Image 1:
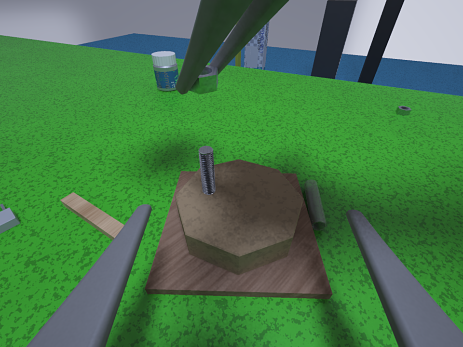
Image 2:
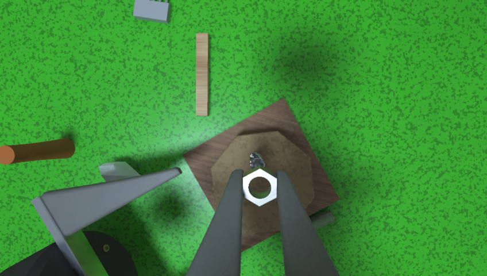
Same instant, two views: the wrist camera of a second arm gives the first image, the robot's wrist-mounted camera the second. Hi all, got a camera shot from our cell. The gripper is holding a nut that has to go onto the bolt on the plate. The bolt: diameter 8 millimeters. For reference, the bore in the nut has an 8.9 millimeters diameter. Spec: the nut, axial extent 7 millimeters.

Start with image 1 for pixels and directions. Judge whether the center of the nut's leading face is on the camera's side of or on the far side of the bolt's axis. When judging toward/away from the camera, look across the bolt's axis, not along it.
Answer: camera's side
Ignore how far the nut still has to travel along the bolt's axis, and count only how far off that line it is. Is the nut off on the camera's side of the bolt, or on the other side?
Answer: the camera's side
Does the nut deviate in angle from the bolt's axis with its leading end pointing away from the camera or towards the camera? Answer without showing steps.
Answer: away
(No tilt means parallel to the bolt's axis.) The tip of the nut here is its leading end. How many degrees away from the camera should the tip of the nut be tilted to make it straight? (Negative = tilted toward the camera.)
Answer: -5.0°
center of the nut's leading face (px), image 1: (202, 86)
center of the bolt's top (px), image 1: (205, 149)
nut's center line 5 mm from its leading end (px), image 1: (201, 75)
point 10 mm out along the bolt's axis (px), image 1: (204, 132)
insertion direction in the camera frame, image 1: [-0.01, 0.77, 0.64]
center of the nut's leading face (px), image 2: (259, 182)
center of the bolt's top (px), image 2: (257, 165)
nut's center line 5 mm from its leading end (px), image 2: (259, 186)
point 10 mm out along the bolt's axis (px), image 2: (258, 168)
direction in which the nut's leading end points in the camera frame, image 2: [0.08, -0.10, 0.99]
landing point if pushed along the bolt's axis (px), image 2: (256, 167)
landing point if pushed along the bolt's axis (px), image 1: (207, 151)
